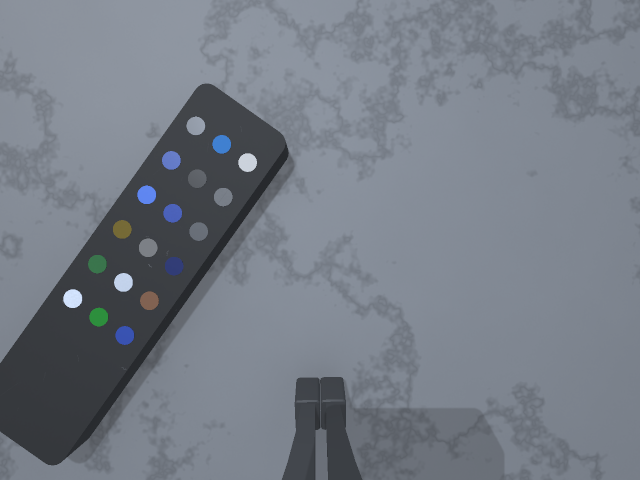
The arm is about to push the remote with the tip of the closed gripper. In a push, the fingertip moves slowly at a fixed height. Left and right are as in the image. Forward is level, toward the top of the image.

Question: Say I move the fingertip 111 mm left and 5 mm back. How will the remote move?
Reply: It slides, and turns clockwise by about 20° (seen from above).
